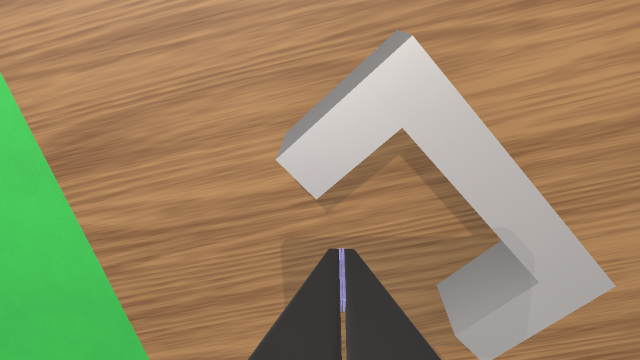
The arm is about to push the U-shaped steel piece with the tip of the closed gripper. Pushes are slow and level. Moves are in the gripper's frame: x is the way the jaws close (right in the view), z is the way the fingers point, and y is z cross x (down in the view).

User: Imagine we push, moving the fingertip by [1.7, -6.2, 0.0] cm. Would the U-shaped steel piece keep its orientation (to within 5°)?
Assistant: No
